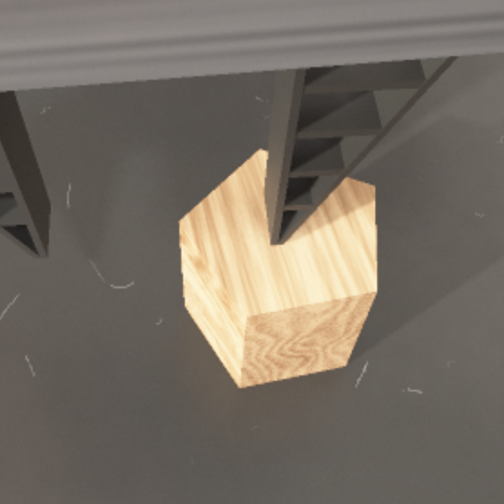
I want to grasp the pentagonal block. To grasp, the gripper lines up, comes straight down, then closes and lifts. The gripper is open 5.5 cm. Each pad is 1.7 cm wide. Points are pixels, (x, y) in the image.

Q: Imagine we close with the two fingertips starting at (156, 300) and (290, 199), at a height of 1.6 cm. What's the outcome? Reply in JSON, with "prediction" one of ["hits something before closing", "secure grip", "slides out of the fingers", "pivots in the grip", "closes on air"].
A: {"prediction": "secure grip"}
